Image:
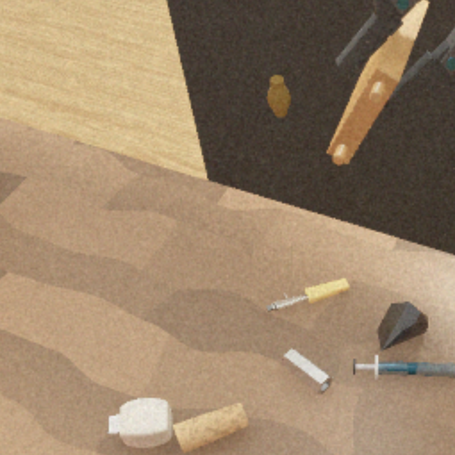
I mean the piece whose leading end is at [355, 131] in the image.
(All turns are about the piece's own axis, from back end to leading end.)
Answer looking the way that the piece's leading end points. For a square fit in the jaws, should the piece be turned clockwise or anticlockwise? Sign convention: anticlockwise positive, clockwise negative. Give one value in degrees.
19
